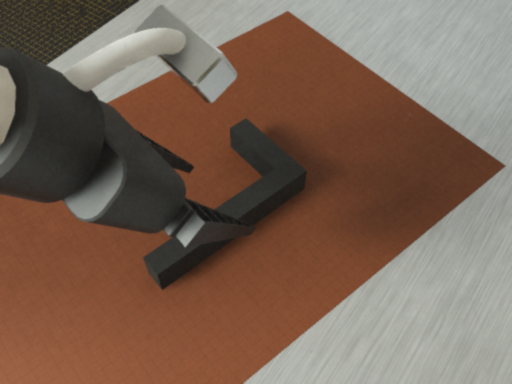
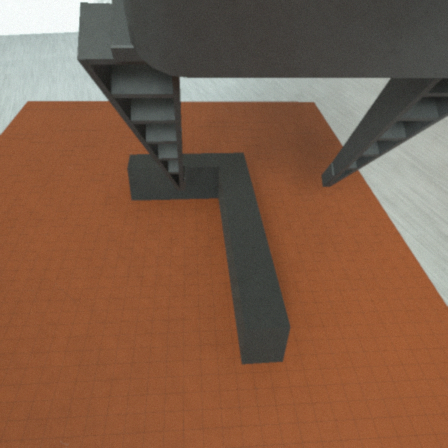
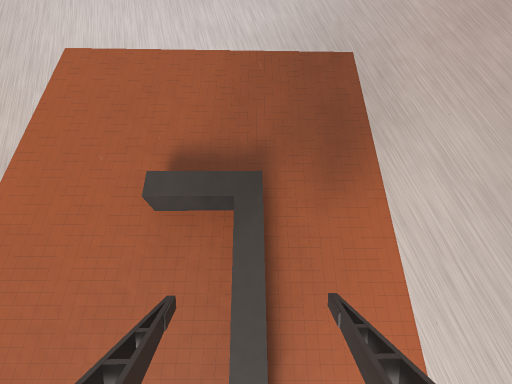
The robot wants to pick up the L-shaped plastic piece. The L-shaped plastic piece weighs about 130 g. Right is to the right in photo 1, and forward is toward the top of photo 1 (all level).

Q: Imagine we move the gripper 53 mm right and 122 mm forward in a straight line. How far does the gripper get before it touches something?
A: All the way
